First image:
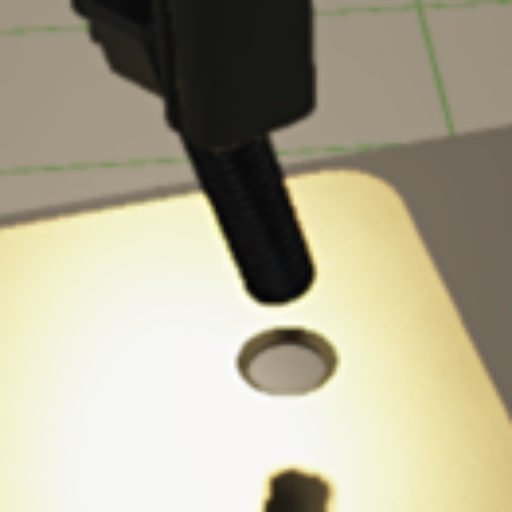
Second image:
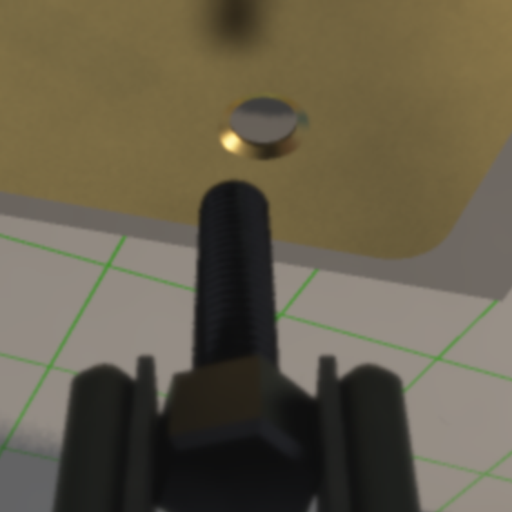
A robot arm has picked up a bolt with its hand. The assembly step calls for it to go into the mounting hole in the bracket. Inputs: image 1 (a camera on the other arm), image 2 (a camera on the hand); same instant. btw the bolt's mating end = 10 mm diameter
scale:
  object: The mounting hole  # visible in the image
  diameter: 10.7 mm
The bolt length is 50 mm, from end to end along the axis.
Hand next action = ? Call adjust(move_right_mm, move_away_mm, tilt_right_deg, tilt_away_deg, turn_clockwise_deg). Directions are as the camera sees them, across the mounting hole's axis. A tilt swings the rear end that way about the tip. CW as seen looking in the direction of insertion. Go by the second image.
adjust(4.5, 3.1, -1, 14, 0)
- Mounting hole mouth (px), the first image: (287, 360)
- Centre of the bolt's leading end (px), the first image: (281, 280)
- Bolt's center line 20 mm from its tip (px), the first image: (239, 171)
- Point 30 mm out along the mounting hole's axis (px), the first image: (281, 189)
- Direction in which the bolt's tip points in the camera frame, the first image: [0.20, 0.59, 0.78]
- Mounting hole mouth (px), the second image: (263, 127)
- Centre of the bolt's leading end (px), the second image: (234, 207)
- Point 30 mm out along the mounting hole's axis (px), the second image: (268, 279)
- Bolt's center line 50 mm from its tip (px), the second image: (237, 492)
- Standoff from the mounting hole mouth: 19.8 mm
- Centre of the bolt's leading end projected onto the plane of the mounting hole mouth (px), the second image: (234, 113)
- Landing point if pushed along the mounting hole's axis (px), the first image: (284, 389)

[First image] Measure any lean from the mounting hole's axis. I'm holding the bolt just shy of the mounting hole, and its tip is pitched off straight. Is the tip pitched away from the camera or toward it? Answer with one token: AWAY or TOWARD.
AWAY

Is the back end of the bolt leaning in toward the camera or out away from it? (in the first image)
toward

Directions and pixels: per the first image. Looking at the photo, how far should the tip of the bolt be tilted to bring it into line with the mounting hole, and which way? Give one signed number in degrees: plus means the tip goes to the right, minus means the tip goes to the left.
-12.9°

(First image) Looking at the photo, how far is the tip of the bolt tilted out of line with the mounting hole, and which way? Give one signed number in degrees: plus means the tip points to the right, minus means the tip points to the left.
12.9°
